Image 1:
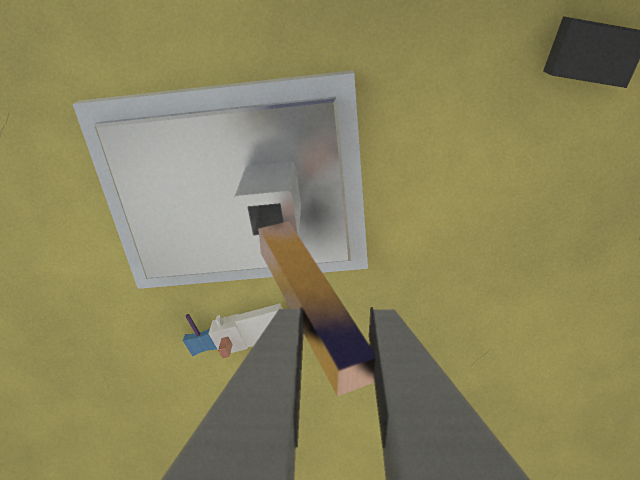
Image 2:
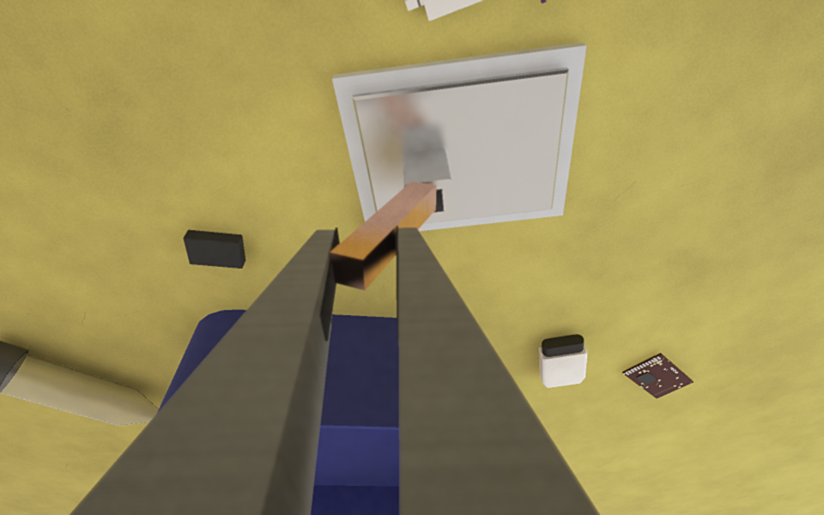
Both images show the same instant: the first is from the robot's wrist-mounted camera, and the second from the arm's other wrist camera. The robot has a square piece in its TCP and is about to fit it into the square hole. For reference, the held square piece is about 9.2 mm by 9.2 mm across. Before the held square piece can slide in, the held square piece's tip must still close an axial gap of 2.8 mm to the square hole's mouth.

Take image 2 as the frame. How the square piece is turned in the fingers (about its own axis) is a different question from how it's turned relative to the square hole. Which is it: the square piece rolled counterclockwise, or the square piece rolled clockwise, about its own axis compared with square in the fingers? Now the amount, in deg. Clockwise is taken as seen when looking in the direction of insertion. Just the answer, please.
1° clockwise
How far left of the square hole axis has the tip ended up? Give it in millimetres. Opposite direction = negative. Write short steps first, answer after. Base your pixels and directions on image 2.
Tip at (423, 195), square hole at (429, 201)
Gap along the axis ≈ 2.8 mm
Pushed straight in, it lands at (423, 191)
Its miss has a component of 5.4 px left
Scale that way ≈ 2.8 px/mm
Offset = 5.4 / 2.8 = 1.9 mm
Answer: 1.9
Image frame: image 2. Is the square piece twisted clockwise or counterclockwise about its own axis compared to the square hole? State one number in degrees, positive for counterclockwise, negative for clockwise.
-5
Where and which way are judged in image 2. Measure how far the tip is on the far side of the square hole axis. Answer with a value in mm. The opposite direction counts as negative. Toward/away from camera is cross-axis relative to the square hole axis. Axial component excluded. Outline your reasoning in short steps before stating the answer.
Image 2: tip at (423, 195), square hole at (429, 201)
Image 1: tip at (274, 237), square hole at (266, 219)
Let g be the gap along the axis, d the offset away from image 2's camera, and s the offset to the right in image 2
s ≈ -1.9 mm
In image 2 it looks -2.4 mm out along the axis: 0.55 g + 0.84 d + 0.01 s = -2.4
In image 1 it looks 4.6 mm out along the axis: 0.47 g - 0.83 d + 0.3 s = 4.6
Solving: g = 2.8 mm, d = -4.7 mm
Answer: -4.7
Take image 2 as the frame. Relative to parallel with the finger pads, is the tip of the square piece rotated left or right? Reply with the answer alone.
Right
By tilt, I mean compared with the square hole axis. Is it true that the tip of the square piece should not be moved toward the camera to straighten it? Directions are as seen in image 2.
No
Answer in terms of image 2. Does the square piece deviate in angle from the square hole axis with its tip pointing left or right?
Right
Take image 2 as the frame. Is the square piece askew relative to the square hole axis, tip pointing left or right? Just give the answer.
Right
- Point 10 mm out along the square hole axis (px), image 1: (262, 236)
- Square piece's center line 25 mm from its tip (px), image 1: (307, 293)
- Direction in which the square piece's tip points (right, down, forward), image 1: [-0.41, -0.58, 0.71]
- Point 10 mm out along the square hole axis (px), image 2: (431, 217)
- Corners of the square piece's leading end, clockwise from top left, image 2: (411, 181), (436, 185), (435, 209), (411, 205)
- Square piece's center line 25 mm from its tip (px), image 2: (393, 225)
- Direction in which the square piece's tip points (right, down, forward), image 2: [0.38, -0.48, 0.79]
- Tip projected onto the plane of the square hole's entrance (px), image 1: (275, 232)
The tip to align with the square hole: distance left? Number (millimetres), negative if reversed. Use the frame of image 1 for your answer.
3.3
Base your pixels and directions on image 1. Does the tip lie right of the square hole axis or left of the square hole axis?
Right
